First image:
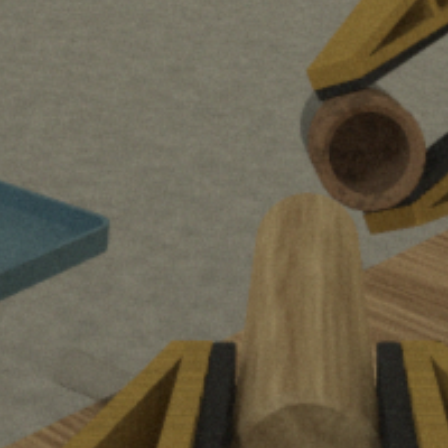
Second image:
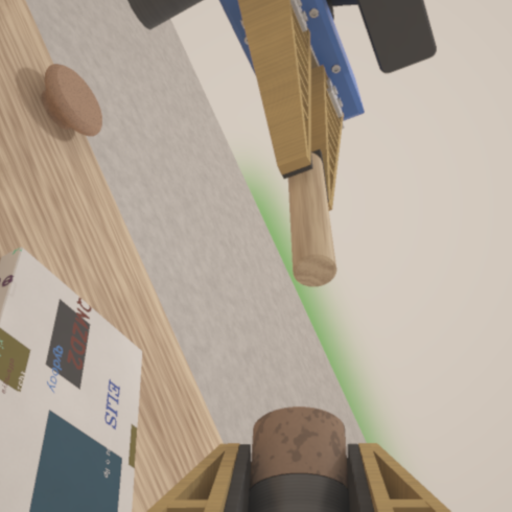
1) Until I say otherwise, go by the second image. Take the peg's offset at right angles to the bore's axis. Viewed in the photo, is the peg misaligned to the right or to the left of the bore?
Right

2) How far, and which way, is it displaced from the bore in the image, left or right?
4.7 mm right

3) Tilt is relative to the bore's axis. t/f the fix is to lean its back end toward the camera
true

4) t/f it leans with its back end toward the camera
false

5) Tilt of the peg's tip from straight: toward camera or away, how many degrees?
Toward, 6°

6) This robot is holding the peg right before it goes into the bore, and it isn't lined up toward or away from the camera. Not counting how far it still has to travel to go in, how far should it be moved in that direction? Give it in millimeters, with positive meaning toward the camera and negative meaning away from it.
+15.9 mm

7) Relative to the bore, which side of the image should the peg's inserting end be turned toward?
Left

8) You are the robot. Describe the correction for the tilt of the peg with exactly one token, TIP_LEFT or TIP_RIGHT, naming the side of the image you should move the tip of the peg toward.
TIP_LEFT
